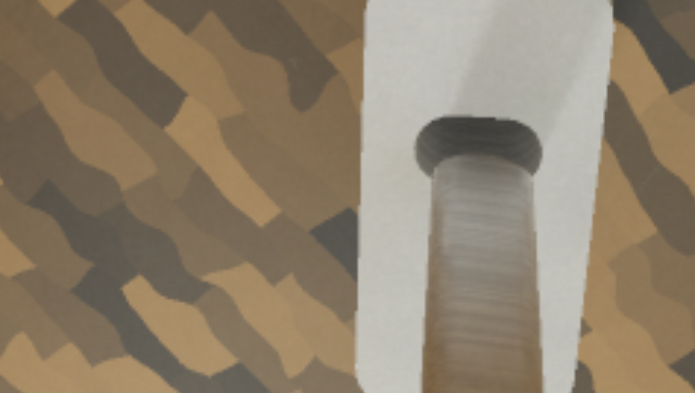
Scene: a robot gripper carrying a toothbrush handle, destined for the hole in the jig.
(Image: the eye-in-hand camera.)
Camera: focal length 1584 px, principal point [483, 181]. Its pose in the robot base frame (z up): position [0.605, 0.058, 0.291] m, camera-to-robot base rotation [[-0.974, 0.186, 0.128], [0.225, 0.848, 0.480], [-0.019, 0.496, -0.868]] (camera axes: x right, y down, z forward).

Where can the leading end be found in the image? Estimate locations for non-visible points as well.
[482, 167]

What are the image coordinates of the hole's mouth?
[478, 152]

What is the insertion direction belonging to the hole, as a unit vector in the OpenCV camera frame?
[0.02, -0.50, 0.87]

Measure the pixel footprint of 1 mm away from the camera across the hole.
6.3

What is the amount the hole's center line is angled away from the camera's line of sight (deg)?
29°

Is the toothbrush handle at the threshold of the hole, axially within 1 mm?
Yes

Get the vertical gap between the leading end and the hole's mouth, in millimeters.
0.5 mm

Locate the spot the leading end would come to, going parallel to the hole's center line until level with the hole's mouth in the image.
[482, 166]

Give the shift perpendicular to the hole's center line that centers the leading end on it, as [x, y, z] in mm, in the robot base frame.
[0.1, -2.3, 0.0]

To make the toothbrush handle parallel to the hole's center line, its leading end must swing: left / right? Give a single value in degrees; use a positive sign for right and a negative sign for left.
1

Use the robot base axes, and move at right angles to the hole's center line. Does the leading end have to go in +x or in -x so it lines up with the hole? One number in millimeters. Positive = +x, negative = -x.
0.1

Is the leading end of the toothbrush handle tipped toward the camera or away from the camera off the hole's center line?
Toward

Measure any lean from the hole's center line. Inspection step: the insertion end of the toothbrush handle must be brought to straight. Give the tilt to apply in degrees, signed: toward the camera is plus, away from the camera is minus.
-2°

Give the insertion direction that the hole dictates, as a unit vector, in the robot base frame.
[0.00, 0.00, -1.00]

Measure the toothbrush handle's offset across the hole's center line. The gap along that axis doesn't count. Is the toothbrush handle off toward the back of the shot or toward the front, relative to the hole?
Toward the back

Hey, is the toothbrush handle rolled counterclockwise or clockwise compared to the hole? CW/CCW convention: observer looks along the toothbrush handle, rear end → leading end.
Clockwise

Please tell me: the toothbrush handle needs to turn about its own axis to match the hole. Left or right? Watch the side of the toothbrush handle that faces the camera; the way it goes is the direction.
Left

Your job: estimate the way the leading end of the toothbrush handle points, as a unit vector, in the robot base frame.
[0.01, -0.03, -1.00]

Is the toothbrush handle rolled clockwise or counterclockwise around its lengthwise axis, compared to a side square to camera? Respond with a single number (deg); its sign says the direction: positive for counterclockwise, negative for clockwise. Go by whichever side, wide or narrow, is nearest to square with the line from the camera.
-9
